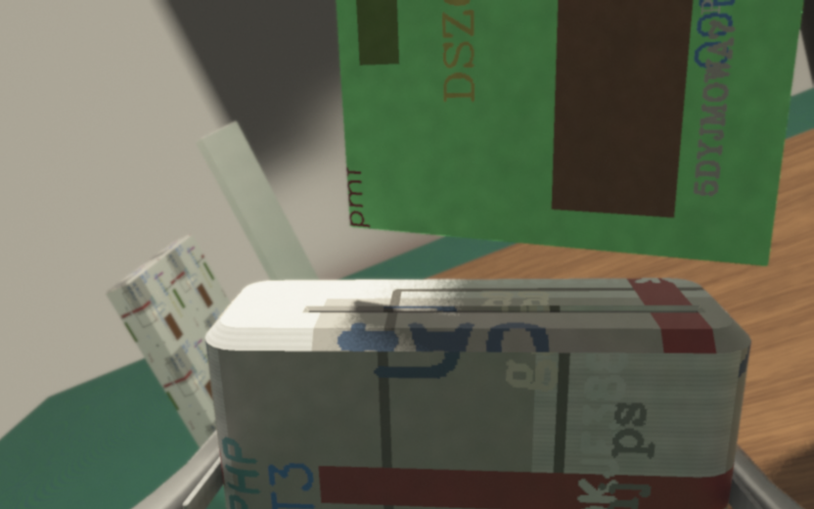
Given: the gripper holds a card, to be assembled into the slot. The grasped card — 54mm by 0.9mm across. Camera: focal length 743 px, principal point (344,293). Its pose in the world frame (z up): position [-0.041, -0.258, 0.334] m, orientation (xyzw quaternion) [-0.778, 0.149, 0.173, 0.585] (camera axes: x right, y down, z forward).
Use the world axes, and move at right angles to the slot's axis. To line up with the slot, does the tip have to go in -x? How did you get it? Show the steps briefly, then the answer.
Move right ≈ -4.2 mm, along [0.88, -0.25, -0.40]
Move away from the camera ≈ 5.9 mm, along [0.25, 0.97, -0.04]
x: -4.2 × 0.88 + 5.9 × 0.25 = -2.2 mm
Answer: yes
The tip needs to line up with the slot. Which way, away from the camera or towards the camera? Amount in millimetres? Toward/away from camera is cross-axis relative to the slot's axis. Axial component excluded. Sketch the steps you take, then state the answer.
Tip at (529,243), slot at (495,309)
Gap along the axis ≈ 11.4 mm
Pushed straight in, it lands at (526,325)
Its miss has a component of 15.7 px towards the camera
Scale that way ≈ 2.64 px/mm
Offset = 15.7 / 2.64 = 5.9 mm
Answer: 5.9 mm away
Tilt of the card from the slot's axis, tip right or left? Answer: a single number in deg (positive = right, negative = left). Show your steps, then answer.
Tip at (529,243)
20 mm back along its center line: (532,83)
If it were straight, that would be at (534,82)
The difference has a component of 1.5 px left
At about 8.59 px/mm, that's 1.5 / 8.59 = 0.2 mm
Its tail end leans asin(0.2 / 20) = 1° that way, so its tip points right
Answer: 1
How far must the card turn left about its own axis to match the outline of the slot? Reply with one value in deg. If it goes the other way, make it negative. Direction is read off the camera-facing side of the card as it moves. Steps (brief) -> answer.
Across its tip, its midline runs from (359,227) to (753,264)
Matched to the slot, that would run from (333,247) to (741,238)
So it's rolled about 24° left
Answer: -24
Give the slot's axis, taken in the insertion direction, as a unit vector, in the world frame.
[-0.39, 0.06, -0.92]
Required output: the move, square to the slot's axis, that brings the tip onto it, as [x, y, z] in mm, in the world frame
[-2.2, 6.8, 1.4]
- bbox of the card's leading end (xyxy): [358, 226, 754, 265]
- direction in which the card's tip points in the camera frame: [0.06, 0.94, 0.33]
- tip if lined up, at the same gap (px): (497,231)
